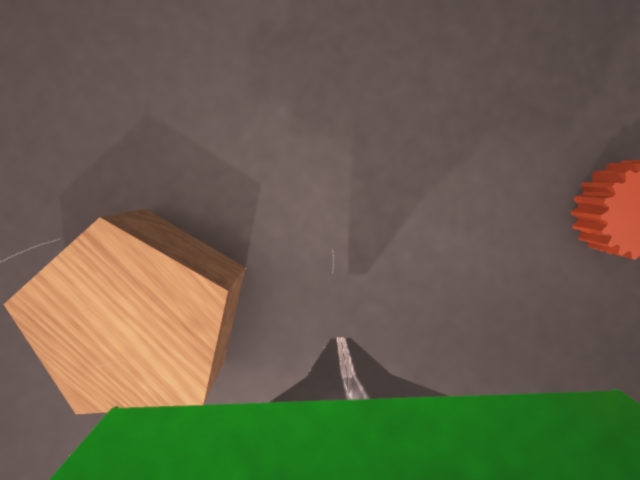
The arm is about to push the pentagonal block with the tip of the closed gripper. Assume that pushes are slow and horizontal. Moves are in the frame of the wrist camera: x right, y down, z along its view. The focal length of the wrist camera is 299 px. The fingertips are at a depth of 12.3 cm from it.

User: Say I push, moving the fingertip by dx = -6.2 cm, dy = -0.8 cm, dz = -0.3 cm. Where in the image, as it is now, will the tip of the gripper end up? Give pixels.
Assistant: (186, 330)

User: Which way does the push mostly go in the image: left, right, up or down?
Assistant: left

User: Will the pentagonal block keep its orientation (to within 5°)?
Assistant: Yes.

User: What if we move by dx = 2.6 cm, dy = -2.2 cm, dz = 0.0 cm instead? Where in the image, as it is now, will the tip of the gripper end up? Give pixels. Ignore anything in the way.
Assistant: (404, 295)

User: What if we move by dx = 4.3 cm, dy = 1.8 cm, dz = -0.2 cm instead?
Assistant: (445, 395)

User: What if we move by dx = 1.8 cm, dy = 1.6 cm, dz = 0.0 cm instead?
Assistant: (384, 386)
